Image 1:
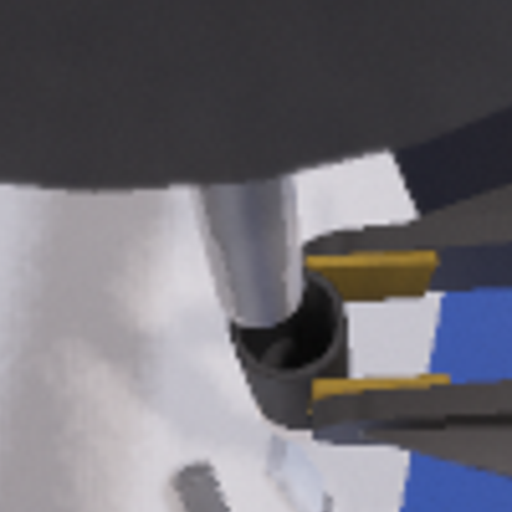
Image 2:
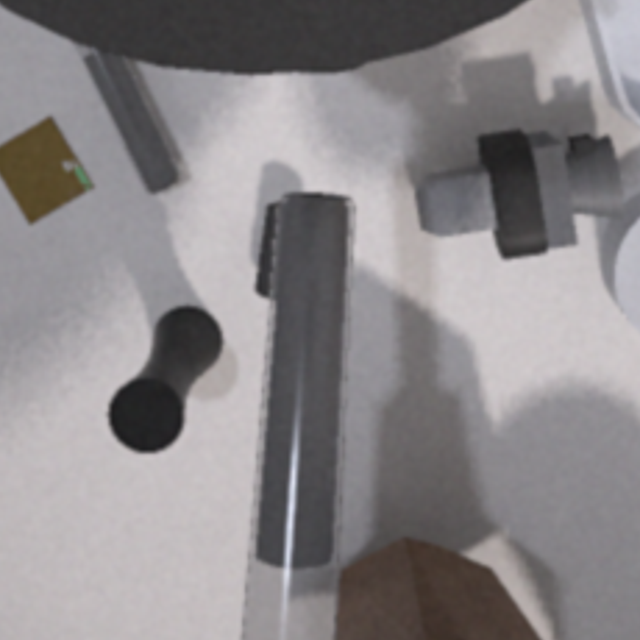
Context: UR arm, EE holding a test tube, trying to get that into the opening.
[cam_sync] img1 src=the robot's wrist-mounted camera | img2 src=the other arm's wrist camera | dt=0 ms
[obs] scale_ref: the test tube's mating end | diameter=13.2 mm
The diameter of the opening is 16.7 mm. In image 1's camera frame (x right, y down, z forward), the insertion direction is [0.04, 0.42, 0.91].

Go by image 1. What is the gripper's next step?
Move the test tube 3.0 mm right. Then guide it straight in.
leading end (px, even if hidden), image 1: [259, 287]
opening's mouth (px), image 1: [287, 321]
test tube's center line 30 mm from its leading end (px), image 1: [246, 212]
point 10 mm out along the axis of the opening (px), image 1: [284, 304]
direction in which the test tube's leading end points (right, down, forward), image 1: [0.02, 0.45, 0.89]
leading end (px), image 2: [317, 197]
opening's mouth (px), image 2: [314, 58]
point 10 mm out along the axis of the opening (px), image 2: [312, 113]
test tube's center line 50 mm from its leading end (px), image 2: [294, 548]
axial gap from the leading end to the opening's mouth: 23.9 mm
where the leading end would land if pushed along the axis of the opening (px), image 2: [321, 63]
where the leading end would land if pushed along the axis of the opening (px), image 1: [270, 329]
